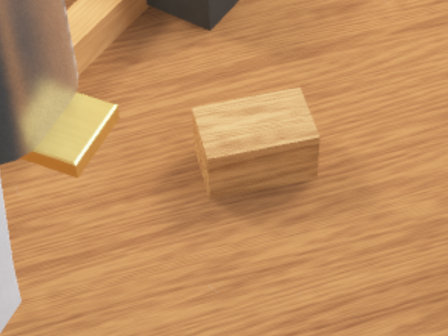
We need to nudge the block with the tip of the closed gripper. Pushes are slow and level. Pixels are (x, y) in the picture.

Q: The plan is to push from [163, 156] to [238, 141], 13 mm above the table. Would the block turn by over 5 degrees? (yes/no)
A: yes
